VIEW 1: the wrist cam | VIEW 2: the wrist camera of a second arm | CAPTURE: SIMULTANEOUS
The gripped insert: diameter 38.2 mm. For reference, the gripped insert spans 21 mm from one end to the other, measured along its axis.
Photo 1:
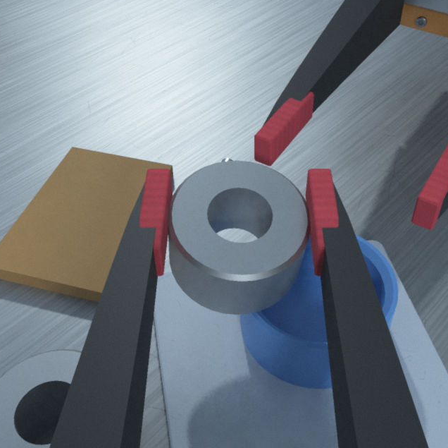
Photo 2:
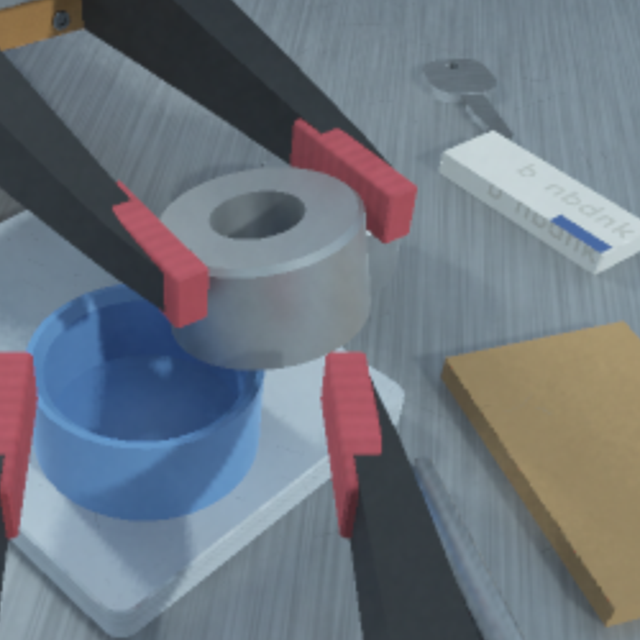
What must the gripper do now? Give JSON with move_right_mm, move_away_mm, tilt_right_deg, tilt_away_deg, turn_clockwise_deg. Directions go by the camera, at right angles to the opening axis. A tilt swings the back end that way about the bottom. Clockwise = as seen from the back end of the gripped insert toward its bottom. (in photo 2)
{"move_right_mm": -23.4, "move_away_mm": -8.9, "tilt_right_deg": 10, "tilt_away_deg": -7, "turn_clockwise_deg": 0}
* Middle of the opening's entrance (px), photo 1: (318, 280)
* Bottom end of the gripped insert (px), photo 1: (234, 253)
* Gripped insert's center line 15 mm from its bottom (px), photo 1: (238, 225)
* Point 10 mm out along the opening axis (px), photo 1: (321, 258)
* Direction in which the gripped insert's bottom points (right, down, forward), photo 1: [-0.07, 0.59, 0.80]
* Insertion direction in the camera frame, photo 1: [0.00, 0.74, 0.68]
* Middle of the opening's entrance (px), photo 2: (144, 358)
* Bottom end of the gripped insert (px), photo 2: (269, 309)
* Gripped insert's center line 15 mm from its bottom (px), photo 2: (260, 241)
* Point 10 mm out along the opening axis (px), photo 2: (143, 319)
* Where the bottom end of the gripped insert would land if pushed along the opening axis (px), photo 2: (267, 330)
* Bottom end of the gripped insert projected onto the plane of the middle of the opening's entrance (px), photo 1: (234, 266)
